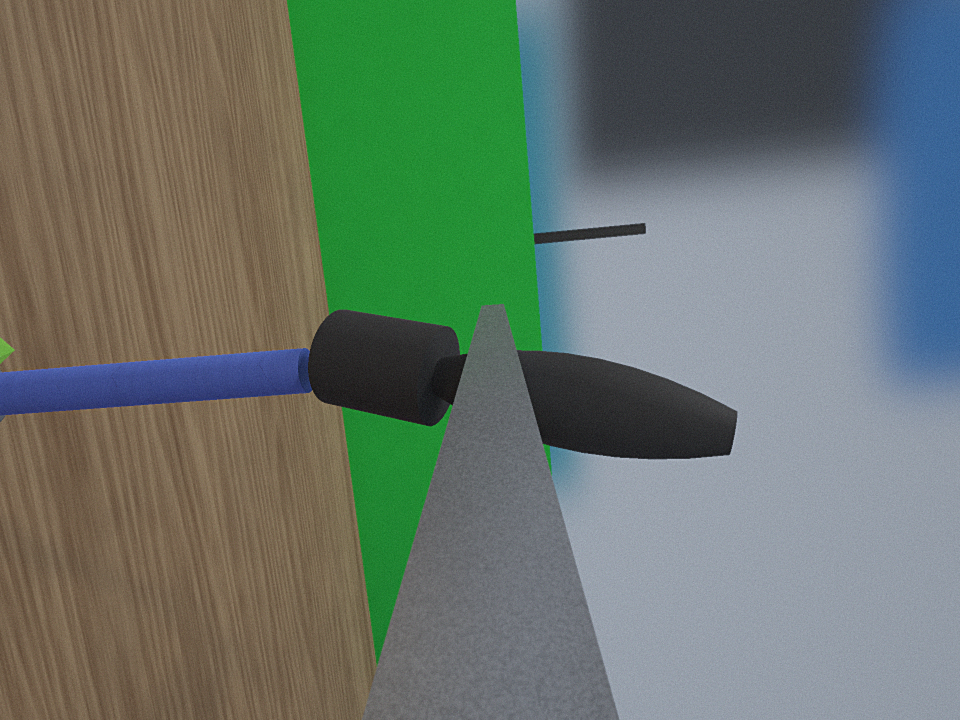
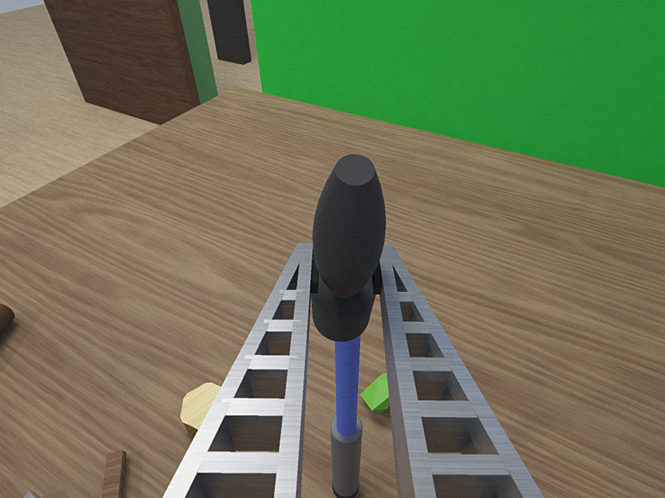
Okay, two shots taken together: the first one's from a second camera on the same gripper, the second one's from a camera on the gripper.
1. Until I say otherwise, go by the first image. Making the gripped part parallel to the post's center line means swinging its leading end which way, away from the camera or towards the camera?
Towards

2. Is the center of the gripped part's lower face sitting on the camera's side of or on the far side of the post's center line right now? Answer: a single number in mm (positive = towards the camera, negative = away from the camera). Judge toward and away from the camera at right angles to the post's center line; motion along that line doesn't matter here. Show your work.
The first image: leading end at (336, 356), post at (306, 370)
The second image: leading end at (340, 314), post at (347, 328)
Let g be the gap along the axis, d the offset away from the first image's camera, and s the offset downward in the first image
s ≈ -2.4 mm
In the first image it looks 5.8 mm out along the axis: 0.93 g + 0.37 d = 5.8
In the second image it looks -2.3 mm across the axis (right is positive): 0.61 d + 0.79 s = -2.3
Solving: g = 6.5 mm, d = -0.7 mm
Answer: 0.7

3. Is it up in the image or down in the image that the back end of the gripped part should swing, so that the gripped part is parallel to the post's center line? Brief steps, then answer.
Leading end at (336, 356)
50 mm back along its center line: (583, 404)
If it were straight, that would be at (589, 336)
The difference has a component of 64.2 px down in the image
At about 5.48 px/mm, that's 64.2 / 5.48 = 11.7 mm
Its back end leans asin(11.7 / 50) = 14° that way, so its leading end points up in the image
Answer: Up
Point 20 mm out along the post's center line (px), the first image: (404, 363)
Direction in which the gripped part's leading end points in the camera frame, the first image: [-0.93, -0.17, 0.32]
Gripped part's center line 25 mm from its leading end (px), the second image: (344, 283)
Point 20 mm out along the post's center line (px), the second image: (348, 288)
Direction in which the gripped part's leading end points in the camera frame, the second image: [-0.02, 0.48, 0.88]
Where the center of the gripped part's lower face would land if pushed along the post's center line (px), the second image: (341, 326)
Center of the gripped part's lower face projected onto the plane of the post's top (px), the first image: (304, 358)

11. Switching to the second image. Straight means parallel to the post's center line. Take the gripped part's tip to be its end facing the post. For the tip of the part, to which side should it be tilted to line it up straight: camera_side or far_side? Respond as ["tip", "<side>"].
["tip", "camera_side"]

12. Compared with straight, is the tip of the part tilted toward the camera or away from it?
The tip is tilted 19° away from the camera.

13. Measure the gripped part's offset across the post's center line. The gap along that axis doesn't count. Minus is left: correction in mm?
2.3 mm

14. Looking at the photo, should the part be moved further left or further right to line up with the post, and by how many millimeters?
Further right, 2.3 mm
